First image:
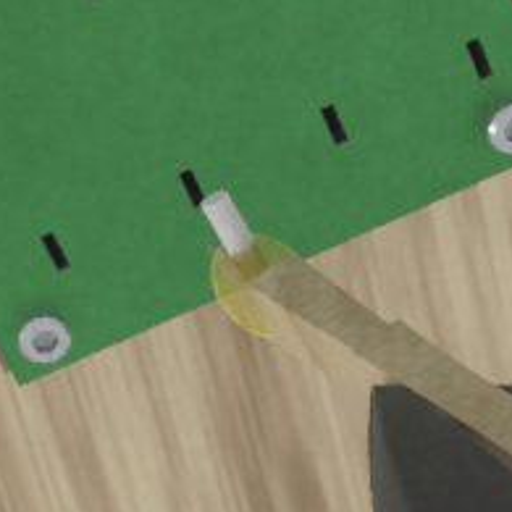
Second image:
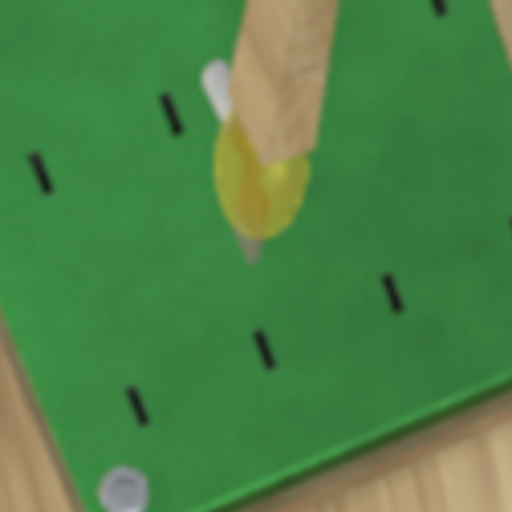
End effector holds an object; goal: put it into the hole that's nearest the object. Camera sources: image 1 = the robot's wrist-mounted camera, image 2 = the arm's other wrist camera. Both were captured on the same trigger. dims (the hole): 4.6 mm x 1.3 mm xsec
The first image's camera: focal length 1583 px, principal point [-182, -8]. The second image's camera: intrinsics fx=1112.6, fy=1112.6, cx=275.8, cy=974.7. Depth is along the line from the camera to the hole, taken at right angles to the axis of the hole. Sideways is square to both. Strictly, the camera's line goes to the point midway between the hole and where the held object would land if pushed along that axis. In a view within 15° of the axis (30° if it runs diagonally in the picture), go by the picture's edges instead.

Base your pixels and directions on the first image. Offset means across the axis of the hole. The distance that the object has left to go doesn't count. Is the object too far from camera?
No

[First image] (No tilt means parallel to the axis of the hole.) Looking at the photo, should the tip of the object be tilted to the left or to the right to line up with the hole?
To the right.

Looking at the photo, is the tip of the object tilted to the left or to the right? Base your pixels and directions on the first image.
To the left.

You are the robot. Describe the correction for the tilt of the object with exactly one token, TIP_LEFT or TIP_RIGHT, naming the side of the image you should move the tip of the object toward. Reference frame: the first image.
TIP_RIGHT

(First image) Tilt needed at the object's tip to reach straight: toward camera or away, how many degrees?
Toward, 7.5°

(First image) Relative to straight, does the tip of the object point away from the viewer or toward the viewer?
away

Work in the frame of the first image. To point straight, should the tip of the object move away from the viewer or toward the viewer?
toward

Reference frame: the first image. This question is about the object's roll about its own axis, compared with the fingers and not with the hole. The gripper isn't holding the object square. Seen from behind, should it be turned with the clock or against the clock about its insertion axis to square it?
It should be turned with the clock.

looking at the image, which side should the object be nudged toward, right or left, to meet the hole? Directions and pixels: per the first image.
right
